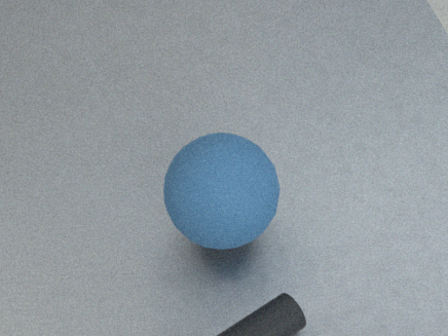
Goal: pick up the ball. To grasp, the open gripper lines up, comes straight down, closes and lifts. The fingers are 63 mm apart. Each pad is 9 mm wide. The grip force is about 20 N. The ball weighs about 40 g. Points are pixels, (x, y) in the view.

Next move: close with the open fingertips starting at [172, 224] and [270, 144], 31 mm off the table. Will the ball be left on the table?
No
